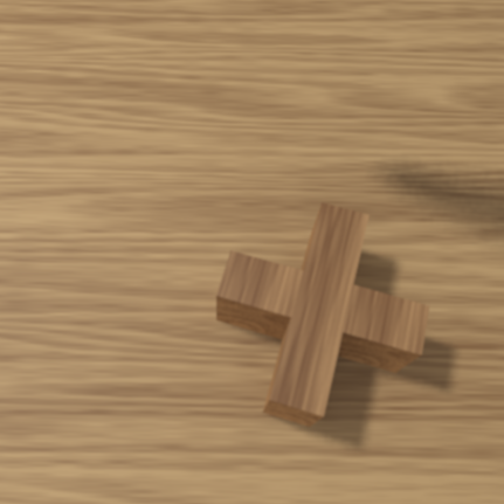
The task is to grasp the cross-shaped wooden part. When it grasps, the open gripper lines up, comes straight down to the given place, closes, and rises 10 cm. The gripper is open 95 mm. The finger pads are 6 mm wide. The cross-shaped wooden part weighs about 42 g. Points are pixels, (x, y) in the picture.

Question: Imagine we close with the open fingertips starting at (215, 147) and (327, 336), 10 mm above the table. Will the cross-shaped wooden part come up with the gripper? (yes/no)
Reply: no
